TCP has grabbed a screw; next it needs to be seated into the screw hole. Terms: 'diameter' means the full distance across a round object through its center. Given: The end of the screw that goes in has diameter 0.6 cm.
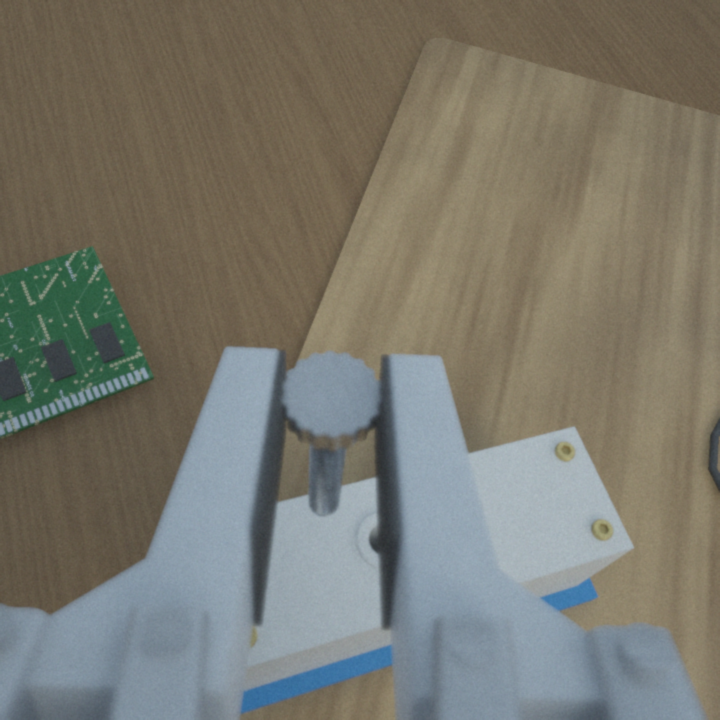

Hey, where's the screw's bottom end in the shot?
(324, 502)
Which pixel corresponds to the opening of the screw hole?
(385, 538)
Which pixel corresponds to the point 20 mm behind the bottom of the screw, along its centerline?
(327, 454)
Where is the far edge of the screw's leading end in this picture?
(328, 489)
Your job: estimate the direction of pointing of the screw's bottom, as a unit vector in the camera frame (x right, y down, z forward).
[-0.07, 0.56, 0.83]
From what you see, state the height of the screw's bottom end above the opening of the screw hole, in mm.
19.5
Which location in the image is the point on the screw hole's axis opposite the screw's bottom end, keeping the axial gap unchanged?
(399, 508)
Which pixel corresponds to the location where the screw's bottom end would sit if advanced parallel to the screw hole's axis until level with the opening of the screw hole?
(317, 534)
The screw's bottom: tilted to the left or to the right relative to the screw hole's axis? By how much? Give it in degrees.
3° right
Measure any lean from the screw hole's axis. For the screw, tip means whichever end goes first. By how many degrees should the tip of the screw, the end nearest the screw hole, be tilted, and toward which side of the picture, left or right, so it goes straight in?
3° to the left
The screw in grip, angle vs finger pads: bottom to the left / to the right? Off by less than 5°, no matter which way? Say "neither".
neither
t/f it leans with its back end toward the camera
false
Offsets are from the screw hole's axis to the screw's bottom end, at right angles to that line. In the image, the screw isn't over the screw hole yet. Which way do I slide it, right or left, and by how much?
Right, 13.9 mm
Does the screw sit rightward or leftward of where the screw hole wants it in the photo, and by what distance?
Leftward, 13.9 mm
